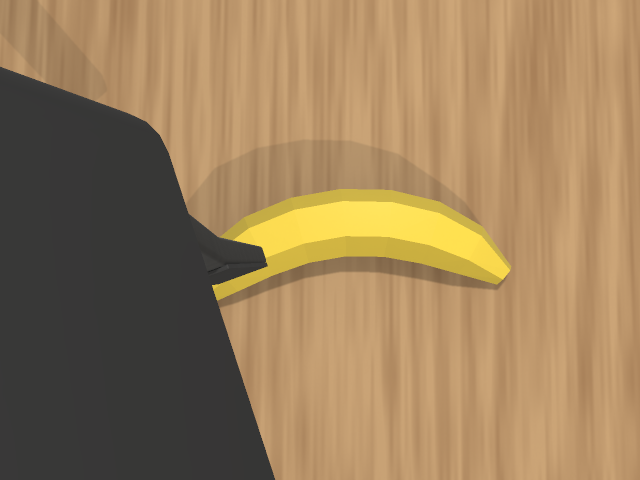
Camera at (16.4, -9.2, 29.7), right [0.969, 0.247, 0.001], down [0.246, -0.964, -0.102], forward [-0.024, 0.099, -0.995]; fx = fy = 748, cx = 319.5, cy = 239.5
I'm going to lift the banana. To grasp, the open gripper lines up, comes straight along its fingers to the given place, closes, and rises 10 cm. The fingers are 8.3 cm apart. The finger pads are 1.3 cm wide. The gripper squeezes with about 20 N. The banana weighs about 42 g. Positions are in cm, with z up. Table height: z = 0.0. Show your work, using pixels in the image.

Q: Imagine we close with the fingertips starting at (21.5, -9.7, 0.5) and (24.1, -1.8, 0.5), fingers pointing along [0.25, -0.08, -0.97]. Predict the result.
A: Open fingertips: (445, 362) and (554, 182)
Their height above the table: 0.5 cm
Way in: clear.
The fingers overlap it by 1.2 cm from their tips.
Width at the pads: 1.5 cm
Once gripped, the pads press on it about 20° from head-on.
Weight: about 42 g
Center of mass: (344, 237)
The pads can hold that.
Answer: It's held firmly, and lifts cleanly.
